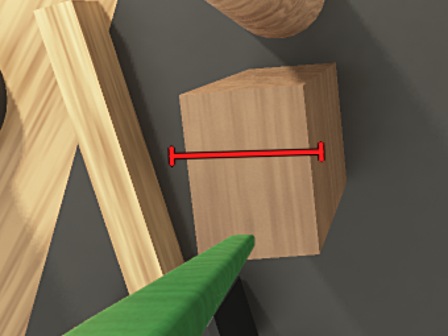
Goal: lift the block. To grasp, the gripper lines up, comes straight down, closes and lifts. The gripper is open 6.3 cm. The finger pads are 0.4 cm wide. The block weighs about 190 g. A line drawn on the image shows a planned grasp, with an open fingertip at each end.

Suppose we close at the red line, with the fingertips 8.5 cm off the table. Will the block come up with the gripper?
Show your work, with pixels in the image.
Open fingertips: (171, 156) and (321, 151)
Way in: clear.
Between the pads: nothing. They close 0.3 cm short of it.
Answer: No.
